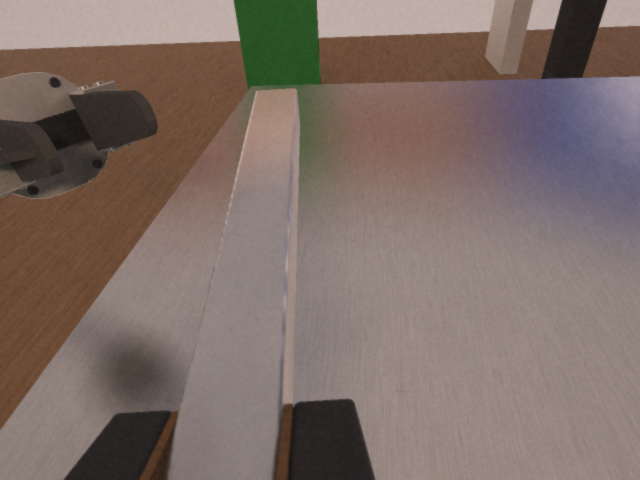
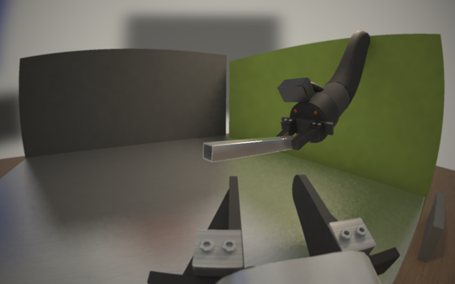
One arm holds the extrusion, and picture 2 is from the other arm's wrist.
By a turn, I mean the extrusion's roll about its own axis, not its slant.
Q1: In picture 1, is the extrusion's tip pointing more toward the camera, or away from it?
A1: away
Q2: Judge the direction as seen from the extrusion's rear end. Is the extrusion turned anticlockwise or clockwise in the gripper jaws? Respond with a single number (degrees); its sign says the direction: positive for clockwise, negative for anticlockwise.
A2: 0
